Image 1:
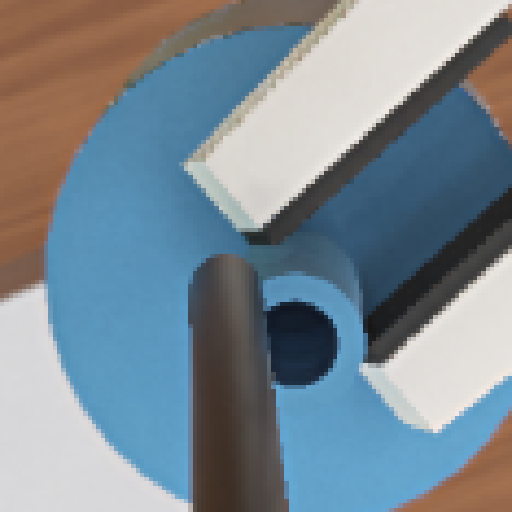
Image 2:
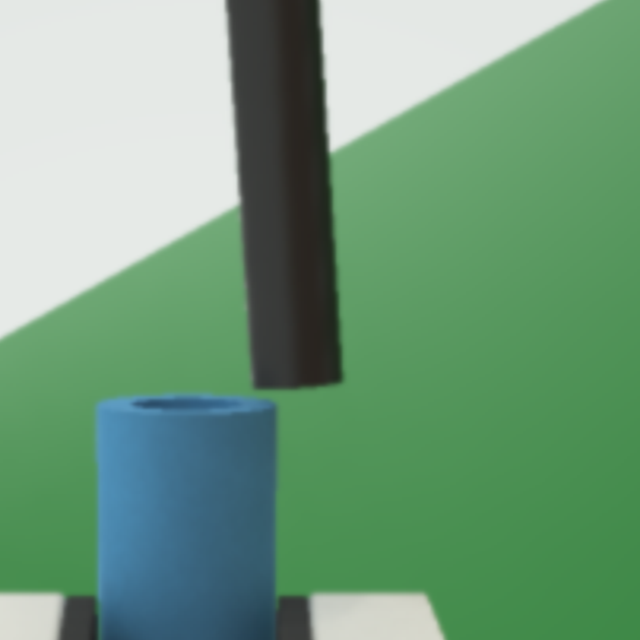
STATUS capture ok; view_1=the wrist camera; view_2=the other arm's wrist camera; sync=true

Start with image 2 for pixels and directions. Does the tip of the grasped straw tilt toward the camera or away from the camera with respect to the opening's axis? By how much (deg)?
0 degrees
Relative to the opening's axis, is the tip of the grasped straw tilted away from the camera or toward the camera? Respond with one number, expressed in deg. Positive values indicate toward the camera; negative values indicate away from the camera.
0
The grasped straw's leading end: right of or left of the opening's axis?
Right
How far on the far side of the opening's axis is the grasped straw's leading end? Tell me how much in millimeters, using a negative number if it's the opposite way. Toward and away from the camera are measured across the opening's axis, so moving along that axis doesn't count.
1.5
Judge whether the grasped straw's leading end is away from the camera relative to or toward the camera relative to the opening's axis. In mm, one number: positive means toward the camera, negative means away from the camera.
-1.5
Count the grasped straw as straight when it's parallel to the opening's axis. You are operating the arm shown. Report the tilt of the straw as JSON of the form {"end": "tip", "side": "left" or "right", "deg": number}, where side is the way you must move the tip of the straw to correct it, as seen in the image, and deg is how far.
{"end": "tip", "side": "left", "deg": 4}
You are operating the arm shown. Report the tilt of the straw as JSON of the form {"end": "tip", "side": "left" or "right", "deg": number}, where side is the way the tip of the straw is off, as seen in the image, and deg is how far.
{"end": "tip", "side": "right", "deg": 4}
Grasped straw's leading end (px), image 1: (225, 290)
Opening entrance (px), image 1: (294, 344)
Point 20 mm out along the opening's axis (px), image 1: (293, 384)
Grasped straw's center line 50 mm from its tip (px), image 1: (234, 430)
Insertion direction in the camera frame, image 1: [-0.01, -0.28, 0.96]
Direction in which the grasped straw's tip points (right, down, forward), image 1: [-0.05, -0.34, 0.94]
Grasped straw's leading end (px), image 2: (297, 384)
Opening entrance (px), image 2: (186, 404)
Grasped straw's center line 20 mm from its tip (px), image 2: (279, 109)
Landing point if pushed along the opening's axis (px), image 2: (297, 402)
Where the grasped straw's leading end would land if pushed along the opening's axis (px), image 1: (226, 287)
